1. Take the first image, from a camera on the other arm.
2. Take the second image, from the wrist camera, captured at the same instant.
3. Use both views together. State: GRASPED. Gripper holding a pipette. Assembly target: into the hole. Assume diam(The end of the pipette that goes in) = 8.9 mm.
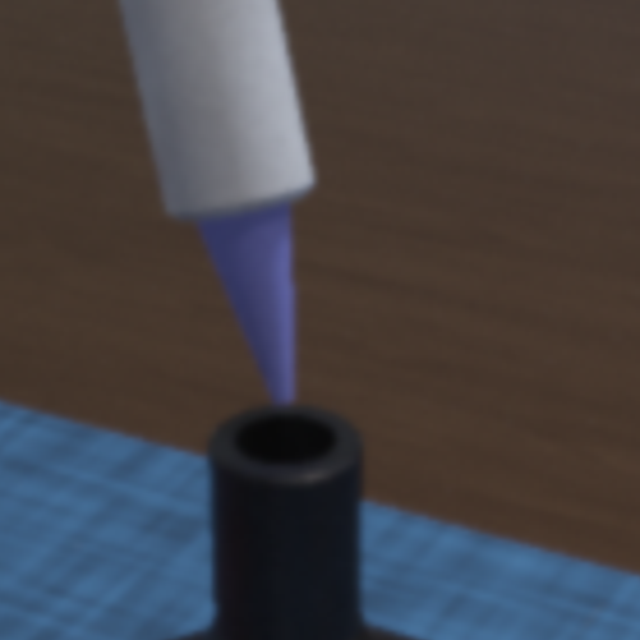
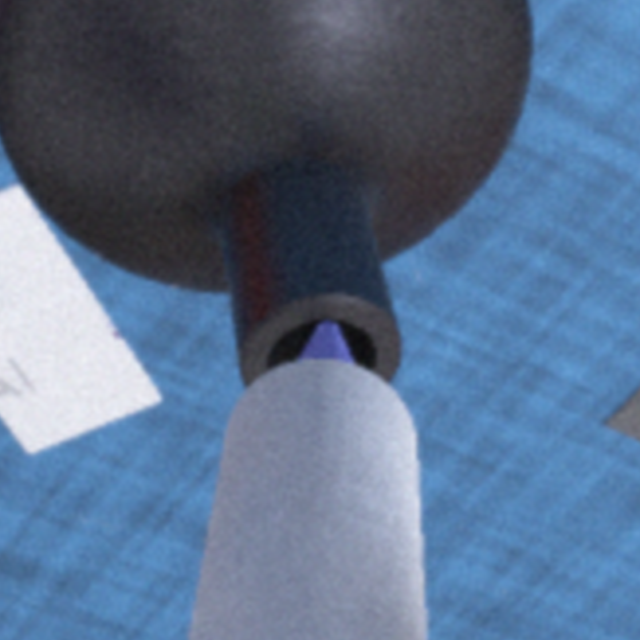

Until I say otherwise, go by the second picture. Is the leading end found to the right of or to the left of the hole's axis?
right
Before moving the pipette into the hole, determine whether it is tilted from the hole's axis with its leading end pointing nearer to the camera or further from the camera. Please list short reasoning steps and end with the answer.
If it were straight, the pipette would be seen about 44° from end-on
It's seen about 24° from end-on
Its rear end leans 44 - 24 = 20° nearer to the camera, so its leading end points further from the camera
Answer: further
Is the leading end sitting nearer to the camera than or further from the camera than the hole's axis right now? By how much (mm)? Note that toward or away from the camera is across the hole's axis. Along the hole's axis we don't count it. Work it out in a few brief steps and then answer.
The second picture: leading end at (327, 332), hole at (321, 361)
The first picture: leading end at (283, 401), hole at (285, 439)
Let g be the gap along the axis, d the offset away from the second picture's camera, and s the offset to the right in the second picture
s ≈ 1.0 mm
In the second picture it looks -2.2 mm out along the axis: 0.7 g + 0.71 d = -2.2
In the first picture it looks 3.5 mm out along the axis: 0.87 g - 0.48 d + 0.12 s = 3.5
Solving: g = 1.4 mm, d = -4.5 mm
Answer: 4.5 mm nearer
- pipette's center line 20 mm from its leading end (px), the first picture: (238, 190)
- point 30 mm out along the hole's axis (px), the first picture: (280, 134)
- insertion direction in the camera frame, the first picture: [-0.01, 0.89, 0.46]
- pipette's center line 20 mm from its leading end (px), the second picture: (320, 450)
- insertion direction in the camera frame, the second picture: [-0.12, -0.49, 0.86]
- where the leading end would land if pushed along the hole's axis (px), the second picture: (325, 320)
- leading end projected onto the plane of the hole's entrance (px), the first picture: (283, 414)
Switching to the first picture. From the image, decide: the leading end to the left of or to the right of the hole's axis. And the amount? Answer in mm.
0.1 mm left
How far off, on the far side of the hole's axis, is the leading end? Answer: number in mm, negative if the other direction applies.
4.6
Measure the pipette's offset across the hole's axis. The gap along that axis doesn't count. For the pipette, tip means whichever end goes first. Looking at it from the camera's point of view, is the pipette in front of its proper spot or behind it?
behind
